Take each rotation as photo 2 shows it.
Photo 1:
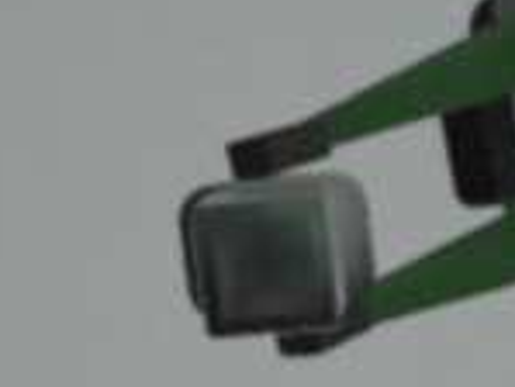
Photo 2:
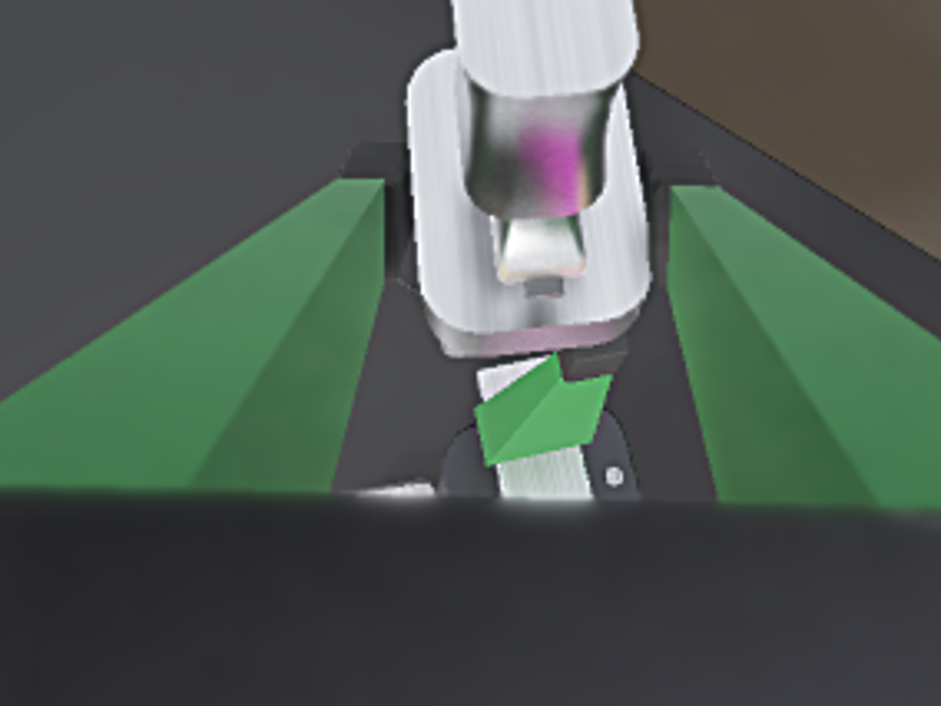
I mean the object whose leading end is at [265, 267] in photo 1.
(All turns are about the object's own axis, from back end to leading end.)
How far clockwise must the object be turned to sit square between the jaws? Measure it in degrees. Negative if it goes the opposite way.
7.6
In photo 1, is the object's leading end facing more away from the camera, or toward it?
Toward
